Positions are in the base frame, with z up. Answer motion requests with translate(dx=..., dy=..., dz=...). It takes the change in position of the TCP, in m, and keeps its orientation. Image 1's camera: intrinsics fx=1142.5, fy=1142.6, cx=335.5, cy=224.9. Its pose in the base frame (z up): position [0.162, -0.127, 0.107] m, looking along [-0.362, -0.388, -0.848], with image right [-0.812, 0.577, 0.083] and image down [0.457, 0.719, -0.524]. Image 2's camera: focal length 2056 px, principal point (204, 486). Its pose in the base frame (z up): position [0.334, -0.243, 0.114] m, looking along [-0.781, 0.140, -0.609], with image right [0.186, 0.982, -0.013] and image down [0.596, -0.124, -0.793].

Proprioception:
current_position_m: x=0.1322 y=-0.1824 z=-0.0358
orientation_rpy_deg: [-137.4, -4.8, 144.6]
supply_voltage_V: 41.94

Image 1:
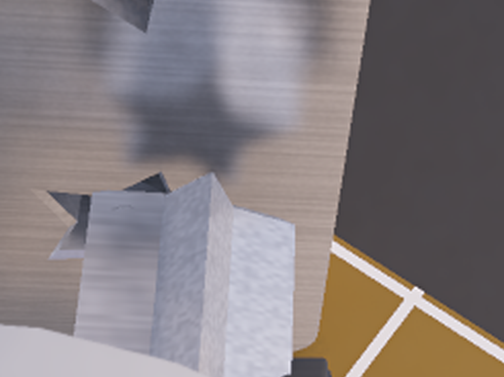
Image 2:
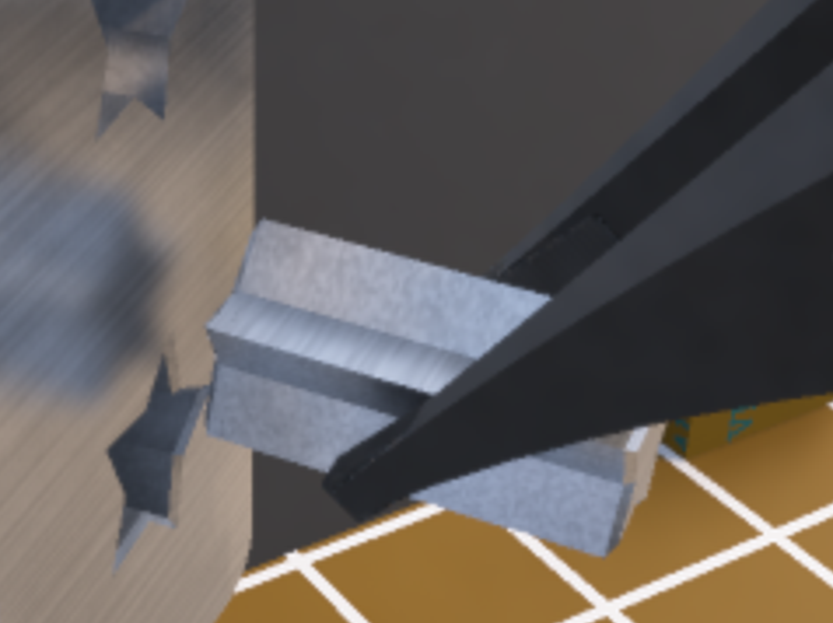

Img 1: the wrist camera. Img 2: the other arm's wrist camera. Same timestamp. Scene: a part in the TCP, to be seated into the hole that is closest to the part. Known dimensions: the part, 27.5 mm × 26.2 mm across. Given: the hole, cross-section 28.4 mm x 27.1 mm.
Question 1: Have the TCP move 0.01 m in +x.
translate(dx=0.0100, dy=0.0000, dz=0.0000)

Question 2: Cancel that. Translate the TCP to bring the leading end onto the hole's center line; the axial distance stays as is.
translate(dx=0.0079, dy=-0.0056, dz=-0.0156)
